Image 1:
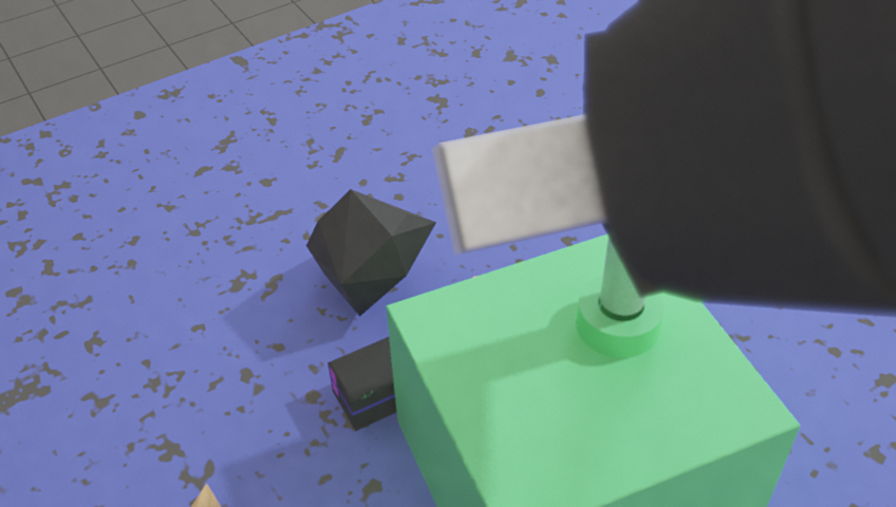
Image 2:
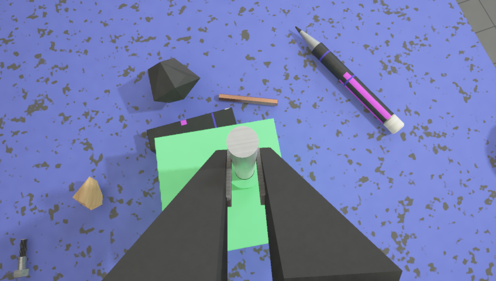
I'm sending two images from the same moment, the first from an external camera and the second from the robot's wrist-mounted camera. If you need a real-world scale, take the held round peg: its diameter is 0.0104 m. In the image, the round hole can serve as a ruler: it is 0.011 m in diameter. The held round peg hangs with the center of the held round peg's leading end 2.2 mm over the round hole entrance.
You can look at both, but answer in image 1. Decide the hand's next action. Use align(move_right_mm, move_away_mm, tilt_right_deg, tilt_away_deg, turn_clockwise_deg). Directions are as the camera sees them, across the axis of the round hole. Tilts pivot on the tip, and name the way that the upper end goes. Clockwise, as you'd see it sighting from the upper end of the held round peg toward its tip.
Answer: align(-0.1, 0.1, 0, 0, 0)
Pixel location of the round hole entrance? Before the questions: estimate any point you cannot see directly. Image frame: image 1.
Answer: [621, 303]
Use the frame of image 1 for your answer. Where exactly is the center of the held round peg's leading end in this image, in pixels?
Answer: [622, 298]
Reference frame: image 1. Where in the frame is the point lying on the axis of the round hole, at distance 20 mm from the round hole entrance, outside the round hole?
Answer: [630, 244]
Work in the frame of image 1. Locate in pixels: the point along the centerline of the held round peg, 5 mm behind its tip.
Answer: [624, 283]
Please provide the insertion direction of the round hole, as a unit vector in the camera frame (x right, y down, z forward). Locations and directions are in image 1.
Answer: [0.02, 0.70, 0.72]
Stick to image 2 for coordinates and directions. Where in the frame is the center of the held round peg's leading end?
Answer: [244, 169]
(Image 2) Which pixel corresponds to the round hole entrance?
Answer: [244, 169]
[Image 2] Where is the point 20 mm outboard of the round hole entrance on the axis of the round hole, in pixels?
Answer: [244, 164]
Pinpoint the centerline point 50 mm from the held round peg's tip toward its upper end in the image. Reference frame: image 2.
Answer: [243, 153]
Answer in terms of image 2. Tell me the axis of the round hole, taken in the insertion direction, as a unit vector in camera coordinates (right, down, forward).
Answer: [-0.02, 0.23, 0.97]
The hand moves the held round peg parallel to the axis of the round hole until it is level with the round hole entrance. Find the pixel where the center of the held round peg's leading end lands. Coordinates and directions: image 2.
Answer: [244, 170]
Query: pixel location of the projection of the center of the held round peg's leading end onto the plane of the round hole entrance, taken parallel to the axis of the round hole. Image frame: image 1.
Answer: [621, 304]
